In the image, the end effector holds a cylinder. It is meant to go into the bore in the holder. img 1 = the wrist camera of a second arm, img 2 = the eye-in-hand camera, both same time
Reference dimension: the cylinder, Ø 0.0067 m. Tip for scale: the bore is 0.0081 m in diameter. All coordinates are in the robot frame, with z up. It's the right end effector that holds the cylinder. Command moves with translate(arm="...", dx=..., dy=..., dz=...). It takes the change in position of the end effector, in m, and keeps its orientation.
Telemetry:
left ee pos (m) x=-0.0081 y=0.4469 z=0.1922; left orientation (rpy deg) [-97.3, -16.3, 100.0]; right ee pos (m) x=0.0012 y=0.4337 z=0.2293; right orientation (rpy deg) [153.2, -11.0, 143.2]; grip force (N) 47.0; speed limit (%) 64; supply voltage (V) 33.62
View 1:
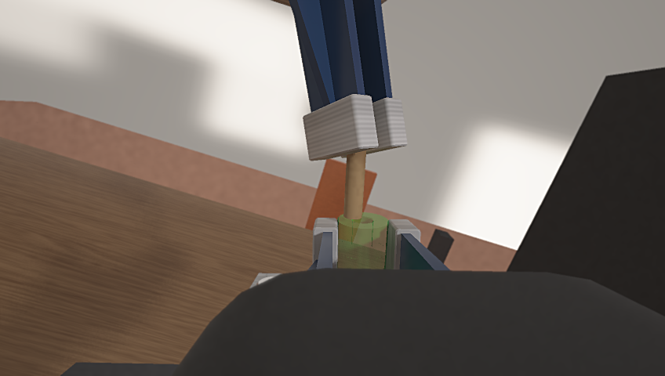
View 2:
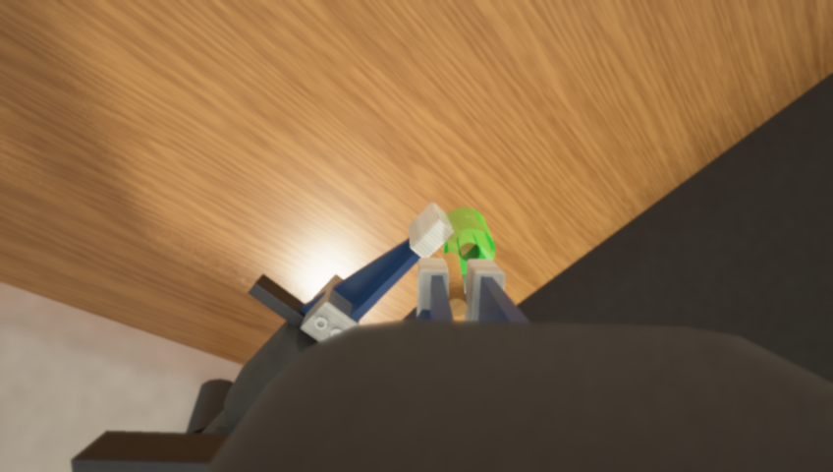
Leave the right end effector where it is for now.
translate(arm="right", dx=0.0000, dy=0.0000, dz=0.0000)
